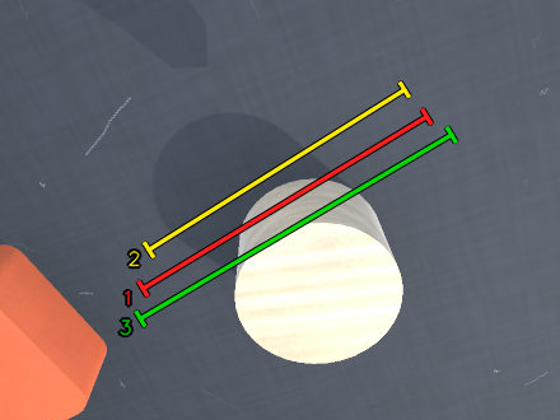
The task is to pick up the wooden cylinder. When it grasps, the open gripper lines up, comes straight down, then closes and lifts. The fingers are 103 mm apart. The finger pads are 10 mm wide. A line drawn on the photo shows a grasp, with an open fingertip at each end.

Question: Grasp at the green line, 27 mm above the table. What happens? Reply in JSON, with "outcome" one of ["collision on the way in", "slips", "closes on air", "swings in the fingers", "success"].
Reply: {"outcome": "slips"}
